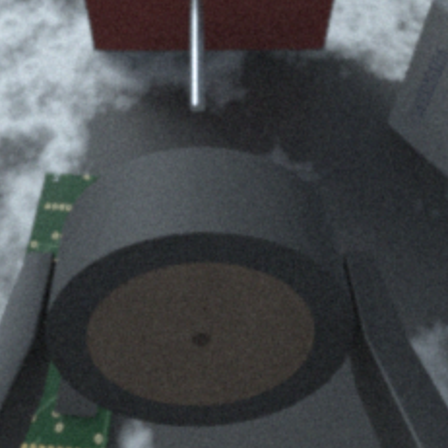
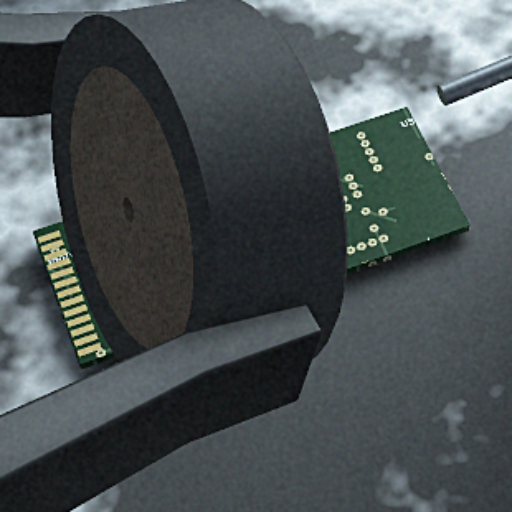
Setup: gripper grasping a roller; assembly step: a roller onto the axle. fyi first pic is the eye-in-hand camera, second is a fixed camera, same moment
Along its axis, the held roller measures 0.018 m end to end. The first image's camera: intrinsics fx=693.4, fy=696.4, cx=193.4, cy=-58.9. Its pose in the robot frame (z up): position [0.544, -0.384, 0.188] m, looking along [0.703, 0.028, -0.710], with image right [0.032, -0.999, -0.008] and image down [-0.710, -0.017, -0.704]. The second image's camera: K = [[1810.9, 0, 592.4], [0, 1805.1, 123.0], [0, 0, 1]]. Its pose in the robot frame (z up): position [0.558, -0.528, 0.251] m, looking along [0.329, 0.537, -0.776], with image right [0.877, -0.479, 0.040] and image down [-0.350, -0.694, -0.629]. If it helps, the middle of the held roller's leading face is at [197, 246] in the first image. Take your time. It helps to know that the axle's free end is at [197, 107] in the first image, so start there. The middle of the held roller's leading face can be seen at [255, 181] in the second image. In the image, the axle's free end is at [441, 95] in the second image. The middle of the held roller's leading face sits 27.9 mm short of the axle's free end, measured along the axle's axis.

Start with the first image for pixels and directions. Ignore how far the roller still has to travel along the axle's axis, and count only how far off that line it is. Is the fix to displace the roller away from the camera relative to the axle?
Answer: No
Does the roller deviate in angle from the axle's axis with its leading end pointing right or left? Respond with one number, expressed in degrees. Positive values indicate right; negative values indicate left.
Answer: -1.4
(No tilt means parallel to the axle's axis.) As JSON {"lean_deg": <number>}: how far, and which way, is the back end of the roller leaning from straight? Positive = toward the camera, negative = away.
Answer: {"lean_deg": 17.7}
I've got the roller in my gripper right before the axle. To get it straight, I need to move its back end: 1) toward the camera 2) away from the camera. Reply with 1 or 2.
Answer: 2
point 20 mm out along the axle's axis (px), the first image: [198, 199]
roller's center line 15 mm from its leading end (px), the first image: [200, 323]
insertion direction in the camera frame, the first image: [0.00, -0.71, 0.70]
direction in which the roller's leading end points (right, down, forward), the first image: [-0.02, -0.46, 0.89]
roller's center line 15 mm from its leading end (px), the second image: [149, 205]
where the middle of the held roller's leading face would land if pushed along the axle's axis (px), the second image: [441, 104]
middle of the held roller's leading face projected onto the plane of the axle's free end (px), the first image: [197, 112]
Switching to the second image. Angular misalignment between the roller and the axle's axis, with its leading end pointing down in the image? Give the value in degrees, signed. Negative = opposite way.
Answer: 9.3
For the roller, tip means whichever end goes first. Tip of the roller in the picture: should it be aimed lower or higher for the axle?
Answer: higher
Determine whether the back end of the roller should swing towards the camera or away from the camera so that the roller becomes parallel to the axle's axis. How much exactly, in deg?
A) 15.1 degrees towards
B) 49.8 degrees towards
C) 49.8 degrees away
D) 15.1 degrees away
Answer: D
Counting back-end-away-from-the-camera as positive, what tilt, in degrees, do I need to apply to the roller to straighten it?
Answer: 15.1 degrees
